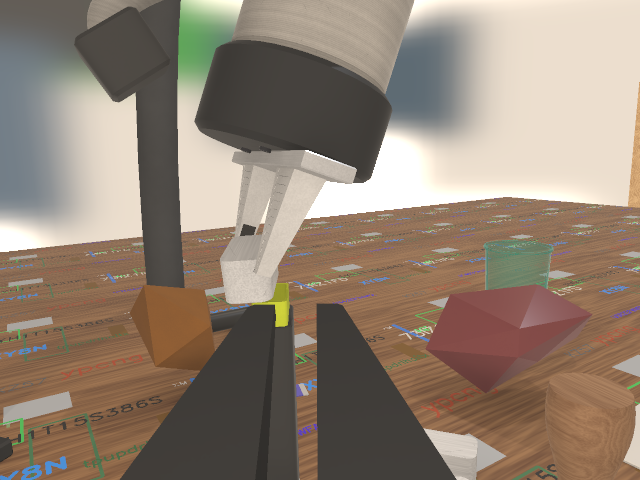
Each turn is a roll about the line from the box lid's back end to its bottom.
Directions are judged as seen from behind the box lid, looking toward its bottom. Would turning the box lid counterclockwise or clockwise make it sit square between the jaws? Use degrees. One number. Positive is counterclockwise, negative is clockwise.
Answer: 23
